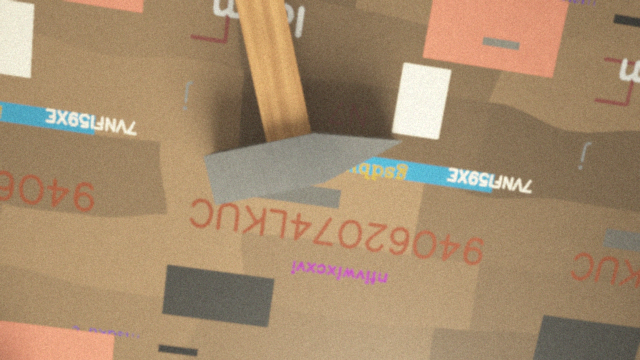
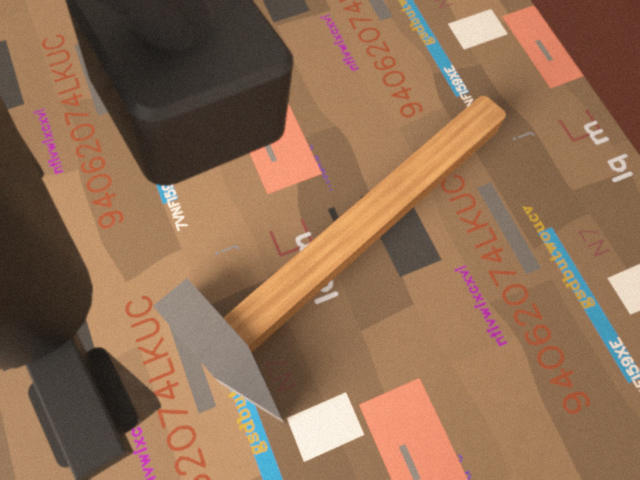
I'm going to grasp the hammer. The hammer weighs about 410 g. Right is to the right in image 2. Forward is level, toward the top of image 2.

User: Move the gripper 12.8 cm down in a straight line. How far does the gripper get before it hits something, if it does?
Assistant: All the way
